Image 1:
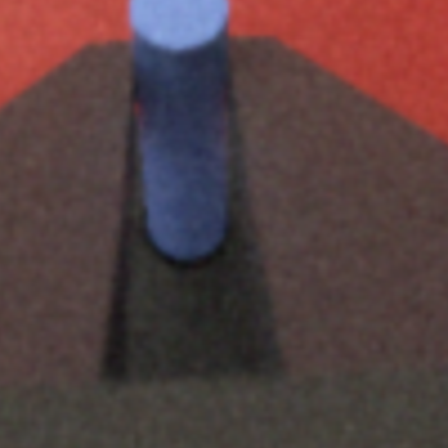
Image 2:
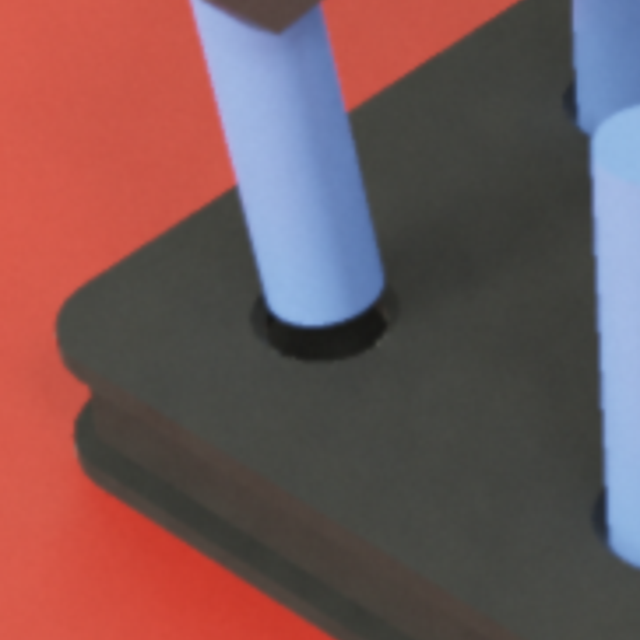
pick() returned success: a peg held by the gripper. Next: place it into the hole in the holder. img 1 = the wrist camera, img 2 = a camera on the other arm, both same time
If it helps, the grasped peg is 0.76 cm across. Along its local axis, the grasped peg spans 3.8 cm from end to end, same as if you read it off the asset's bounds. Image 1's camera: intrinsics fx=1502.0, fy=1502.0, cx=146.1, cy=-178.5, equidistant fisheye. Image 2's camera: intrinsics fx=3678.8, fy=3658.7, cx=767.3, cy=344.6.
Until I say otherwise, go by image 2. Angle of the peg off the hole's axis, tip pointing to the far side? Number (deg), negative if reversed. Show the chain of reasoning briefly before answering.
Tip at (325, 287)
10 mm back along its center line: (296, 165)
If it were straight, that would be at (312, 166)
The difference has a component of 2.9 px to the far side
At about 9.64 px/mm, that's 2.9 / 9.64 = 0.3 mm
Its tail end leans asin(0.3 / 10) = 2° that way, so its tip points to the near side
Final answer: -2
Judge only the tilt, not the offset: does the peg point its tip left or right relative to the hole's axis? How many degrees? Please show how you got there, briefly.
Tip at (325, 287)
10 mm back along its center line: (296, 165)
If it were straight, that would be at (312, 166)
The difference has a component of 15.9 px left
At about 15.95 px/mm, that's 15.9 / 15.95 = 1.0 mm
Its tail end leans asin(1.0 / 10) = 6° that way, so its tip points right
Final answer: right, 6°
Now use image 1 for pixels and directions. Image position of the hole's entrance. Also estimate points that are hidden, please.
(188, 228)
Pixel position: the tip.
(187, 223)
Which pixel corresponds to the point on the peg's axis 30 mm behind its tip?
(181, 63)
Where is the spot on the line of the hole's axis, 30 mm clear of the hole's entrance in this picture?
(166, 102)
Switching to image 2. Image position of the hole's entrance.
(325, 313)
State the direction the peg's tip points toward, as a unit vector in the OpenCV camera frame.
[0.11, 0.76, 0.64]
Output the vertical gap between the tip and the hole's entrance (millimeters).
2.2 mm
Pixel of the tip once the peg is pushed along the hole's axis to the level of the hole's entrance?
(328, 312)
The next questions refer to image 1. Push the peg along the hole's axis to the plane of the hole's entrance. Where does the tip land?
(188, 230)
